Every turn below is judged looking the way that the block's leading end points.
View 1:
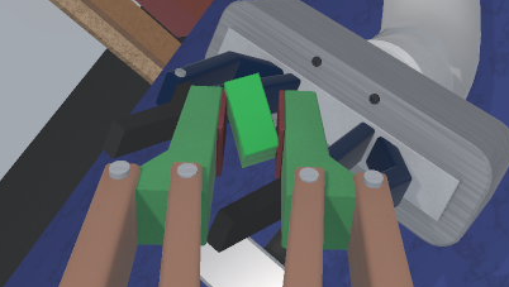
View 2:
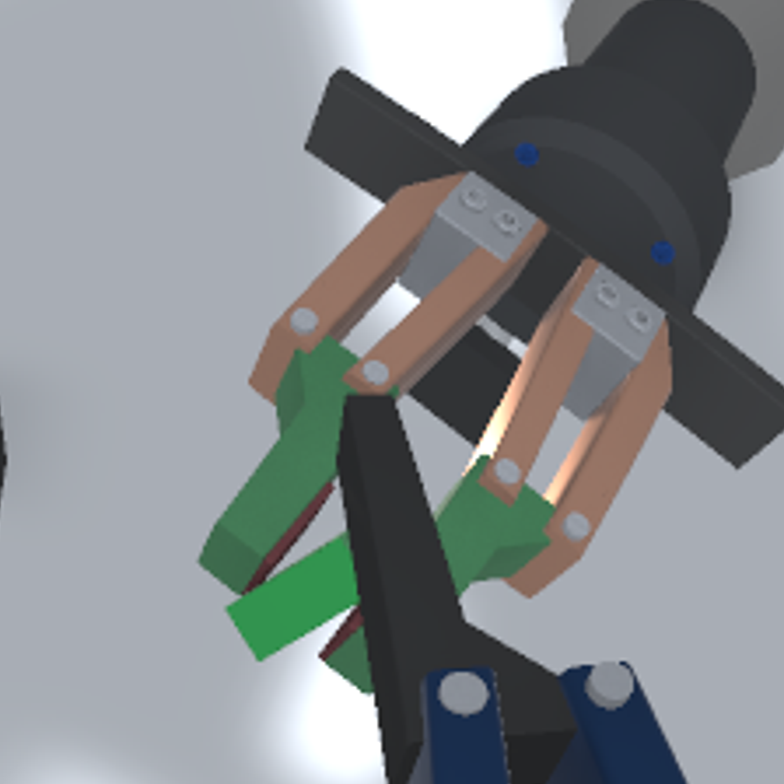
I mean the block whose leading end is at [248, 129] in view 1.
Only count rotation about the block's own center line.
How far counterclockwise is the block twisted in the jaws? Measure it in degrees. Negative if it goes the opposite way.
20
